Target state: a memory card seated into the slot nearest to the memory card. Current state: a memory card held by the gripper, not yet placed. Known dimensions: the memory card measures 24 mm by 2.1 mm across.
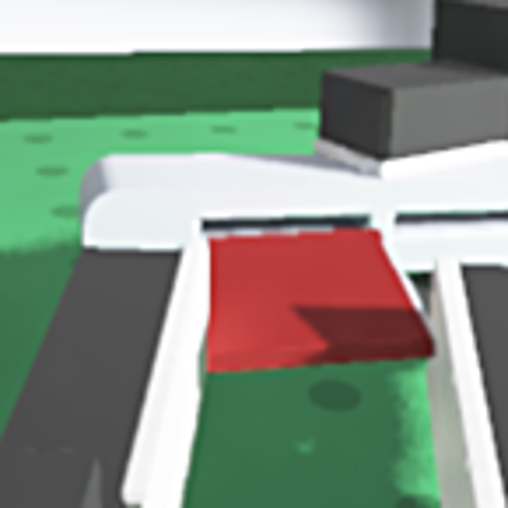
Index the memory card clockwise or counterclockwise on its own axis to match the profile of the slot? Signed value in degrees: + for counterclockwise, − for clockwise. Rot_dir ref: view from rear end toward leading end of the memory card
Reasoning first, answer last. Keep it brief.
Across its leading end, its midline runs from [206, 243] to [379, 235]
Matched to the slot, that would run from [206, 237] to [379, 241]
So it's rolled about 4° counterclockwise
Answer: -4
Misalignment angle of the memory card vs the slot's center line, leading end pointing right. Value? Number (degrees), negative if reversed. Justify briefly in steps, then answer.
Leading end at [293, 239]
30 mm back along its center line: [322, 346]
If it were straight, that would be at [369, 342]
The difference has a component of 46.3 px left
At about 9.07 px/mm, that's 46.3 / 9.07 = 5.1 mm
Its rear end leans asin(5.1 / 30) = 10° that way, so its leading end points right
Answer: 10
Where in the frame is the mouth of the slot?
[286, 229]
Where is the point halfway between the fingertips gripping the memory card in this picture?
[317, 312]
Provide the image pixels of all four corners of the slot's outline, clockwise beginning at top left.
[200, 222], [369, 216], [367, 236], [198, 243]
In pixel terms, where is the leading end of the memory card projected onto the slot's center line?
[293, 239]
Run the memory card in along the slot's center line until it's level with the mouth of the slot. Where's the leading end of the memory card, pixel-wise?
[286, 229]
